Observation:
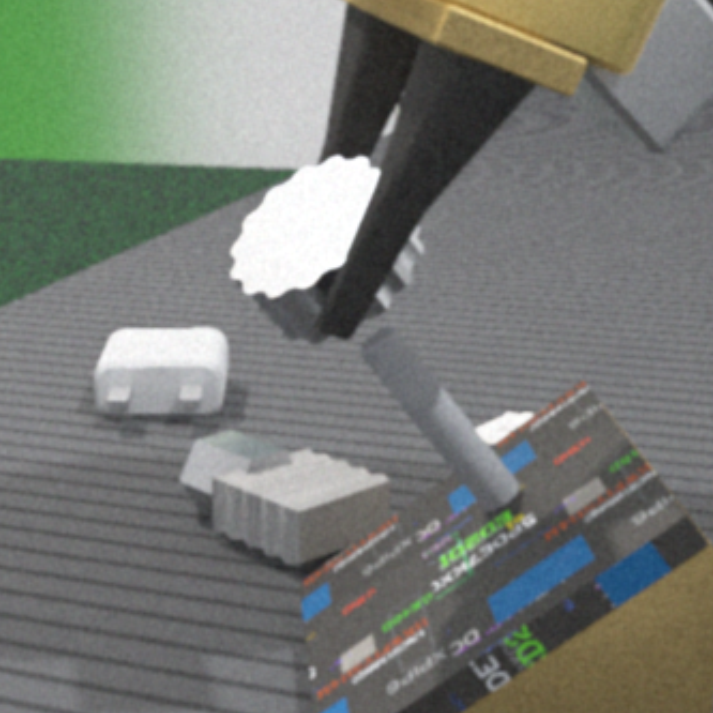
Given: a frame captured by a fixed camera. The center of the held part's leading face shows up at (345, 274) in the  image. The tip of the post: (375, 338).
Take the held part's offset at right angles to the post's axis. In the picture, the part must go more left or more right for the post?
More left
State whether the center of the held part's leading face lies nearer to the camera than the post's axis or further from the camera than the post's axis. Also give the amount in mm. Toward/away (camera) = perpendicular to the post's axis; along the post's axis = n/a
0.0 mm
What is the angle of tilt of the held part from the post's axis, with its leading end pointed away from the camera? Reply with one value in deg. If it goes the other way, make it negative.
23
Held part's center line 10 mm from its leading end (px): (318, 241)
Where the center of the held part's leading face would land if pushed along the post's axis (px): (387, 328)
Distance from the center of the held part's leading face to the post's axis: 3.0 mm
